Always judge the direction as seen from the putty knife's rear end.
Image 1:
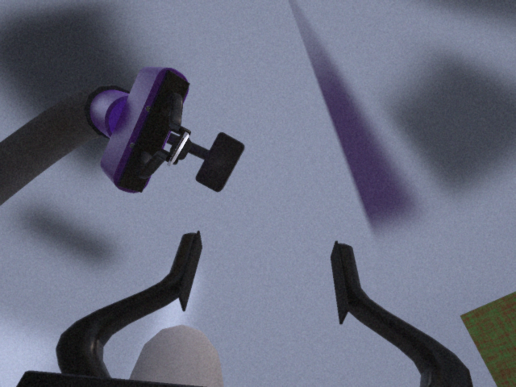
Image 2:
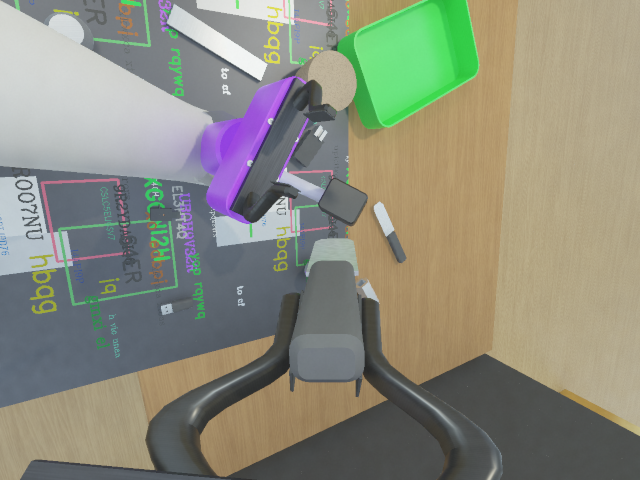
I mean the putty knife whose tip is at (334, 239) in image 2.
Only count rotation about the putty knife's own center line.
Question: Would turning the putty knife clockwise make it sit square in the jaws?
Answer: yes
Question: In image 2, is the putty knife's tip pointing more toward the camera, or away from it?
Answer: away
